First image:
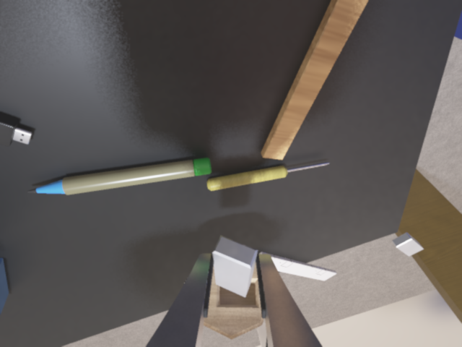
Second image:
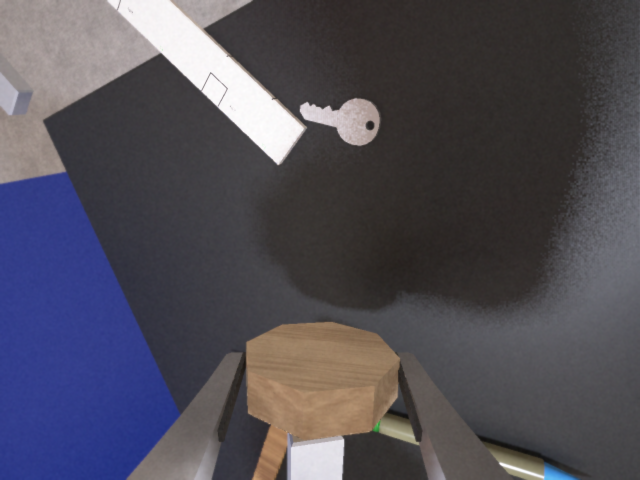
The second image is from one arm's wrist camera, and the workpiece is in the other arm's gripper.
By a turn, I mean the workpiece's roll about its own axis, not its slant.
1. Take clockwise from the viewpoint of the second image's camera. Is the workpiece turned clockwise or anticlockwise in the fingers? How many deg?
Anticlockwise, 22°
